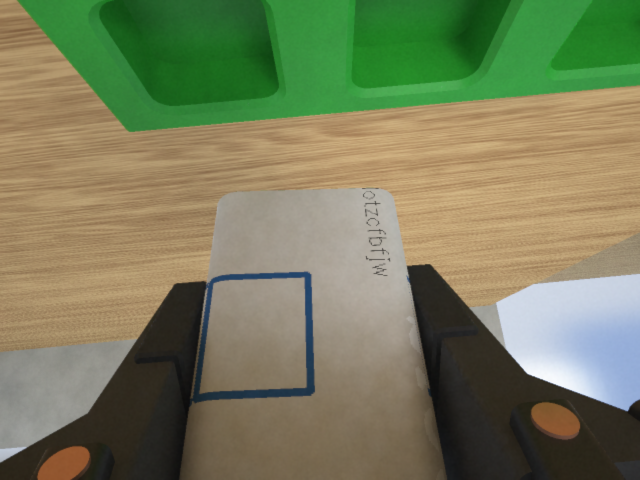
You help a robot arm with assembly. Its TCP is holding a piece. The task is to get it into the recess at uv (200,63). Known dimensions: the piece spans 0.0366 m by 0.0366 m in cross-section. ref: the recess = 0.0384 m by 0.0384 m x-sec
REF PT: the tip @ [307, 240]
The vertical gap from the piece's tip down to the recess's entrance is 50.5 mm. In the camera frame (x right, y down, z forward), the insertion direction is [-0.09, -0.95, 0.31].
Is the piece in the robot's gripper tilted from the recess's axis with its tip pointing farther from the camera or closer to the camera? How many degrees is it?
17° farther

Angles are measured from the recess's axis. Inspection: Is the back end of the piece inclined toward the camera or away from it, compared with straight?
The back end is inclined 17° toward the camera.
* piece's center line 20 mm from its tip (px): [310, 318]
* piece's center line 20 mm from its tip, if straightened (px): [314, 326]
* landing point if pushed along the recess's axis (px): [293, 65]
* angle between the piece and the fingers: 32°
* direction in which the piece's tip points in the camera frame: [-0.04, -0.81, 0.59]
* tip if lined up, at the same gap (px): [199, 245]

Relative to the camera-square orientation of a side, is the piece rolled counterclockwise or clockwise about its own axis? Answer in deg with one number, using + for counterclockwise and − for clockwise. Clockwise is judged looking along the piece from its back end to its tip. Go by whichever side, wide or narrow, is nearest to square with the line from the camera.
1

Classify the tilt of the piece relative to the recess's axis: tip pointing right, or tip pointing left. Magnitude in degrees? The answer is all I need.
5° right

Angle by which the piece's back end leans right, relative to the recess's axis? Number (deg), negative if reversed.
-5

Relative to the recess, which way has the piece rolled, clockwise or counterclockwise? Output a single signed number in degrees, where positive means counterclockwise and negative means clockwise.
-3

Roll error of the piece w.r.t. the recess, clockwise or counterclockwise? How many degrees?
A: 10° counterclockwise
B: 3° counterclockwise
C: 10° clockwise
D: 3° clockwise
D
